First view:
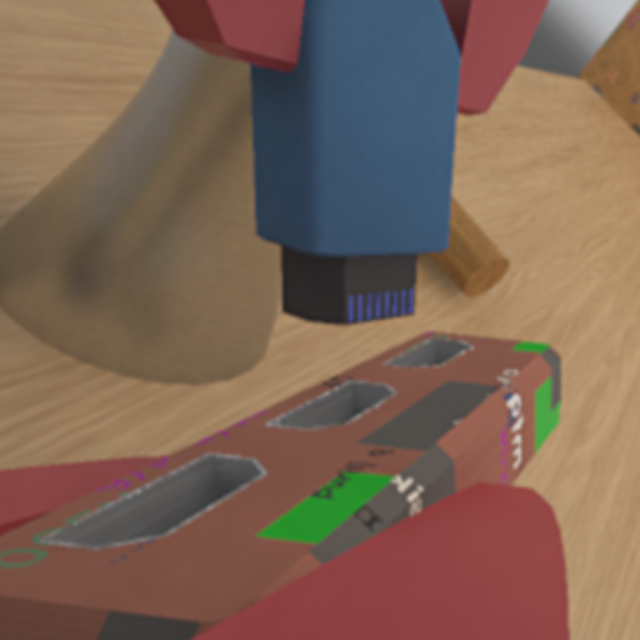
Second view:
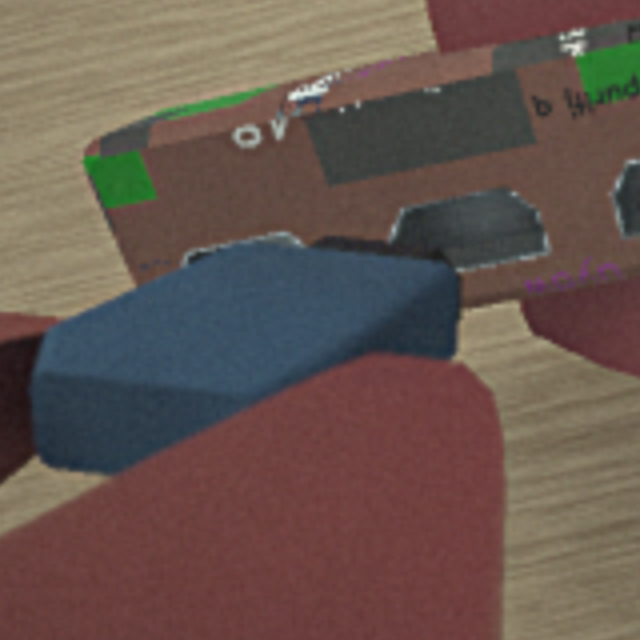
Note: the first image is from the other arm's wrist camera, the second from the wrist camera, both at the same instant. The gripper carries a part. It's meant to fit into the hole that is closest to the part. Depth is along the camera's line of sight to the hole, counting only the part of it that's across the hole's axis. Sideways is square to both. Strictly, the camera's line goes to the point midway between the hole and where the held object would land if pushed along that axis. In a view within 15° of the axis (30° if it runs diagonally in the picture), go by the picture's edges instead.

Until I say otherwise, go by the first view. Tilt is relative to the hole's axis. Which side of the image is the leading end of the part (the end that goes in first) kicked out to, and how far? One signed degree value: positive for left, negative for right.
6.0°
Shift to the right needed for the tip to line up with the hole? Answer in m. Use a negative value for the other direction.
-0.003
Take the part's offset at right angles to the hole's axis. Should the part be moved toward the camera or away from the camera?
toward the camera
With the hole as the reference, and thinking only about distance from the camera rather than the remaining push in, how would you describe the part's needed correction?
Closer to the camera
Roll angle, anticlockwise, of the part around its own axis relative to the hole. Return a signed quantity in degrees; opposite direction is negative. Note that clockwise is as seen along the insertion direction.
-16.9
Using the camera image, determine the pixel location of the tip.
x=360, y=313
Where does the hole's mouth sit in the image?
x=342, y=404
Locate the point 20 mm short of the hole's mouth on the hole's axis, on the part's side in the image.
x=326, y=258
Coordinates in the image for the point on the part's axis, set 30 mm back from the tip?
x=365, y=81
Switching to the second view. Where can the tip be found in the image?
x=384, y=275
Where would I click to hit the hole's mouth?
x=465, y=233
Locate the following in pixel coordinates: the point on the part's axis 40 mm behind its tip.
x=160, y=422
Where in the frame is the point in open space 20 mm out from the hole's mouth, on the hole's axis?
x=407, y=299
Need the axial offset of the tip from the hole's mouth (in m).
0.012 m
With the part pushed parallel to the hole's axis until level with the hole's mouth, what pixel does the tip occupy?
x=419, y=238
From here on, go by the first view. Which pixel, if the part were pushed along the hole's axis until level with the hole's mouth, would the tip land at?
x=368, y=391
